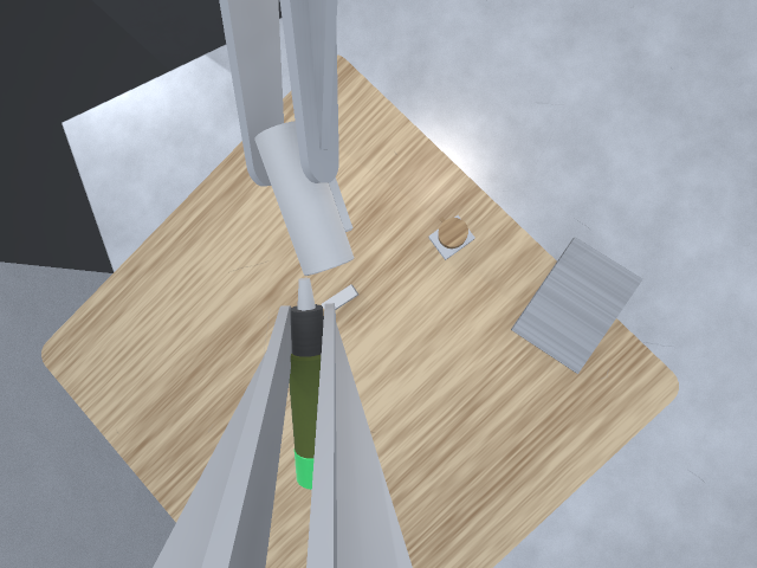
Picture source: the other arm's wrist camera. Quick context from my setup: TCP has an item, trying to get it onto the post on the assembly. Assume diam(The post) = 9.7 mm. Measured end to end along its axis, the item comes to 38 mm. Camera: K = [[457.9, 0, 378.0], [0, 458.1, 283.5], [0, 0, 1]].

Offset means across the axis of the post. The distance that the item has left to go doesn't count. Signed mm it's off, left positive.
-6.9 mm
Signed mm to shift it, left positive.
6.9 mm
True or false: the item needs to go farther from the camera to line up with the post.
False
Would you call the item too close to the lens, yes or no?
No
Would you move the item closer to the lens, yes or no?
Yes
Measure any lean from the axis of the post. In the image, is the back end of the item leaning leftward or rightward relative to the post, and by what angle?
Leftward, 16°
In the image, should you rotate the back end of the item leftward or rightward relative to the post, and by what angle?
Rightward, 16°
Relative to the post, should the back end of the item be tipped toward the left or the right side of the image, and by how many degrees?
Toward the right side, 16 degrees
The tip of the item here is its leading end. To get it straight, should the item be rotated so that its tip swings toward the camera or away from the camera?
Away from the camera
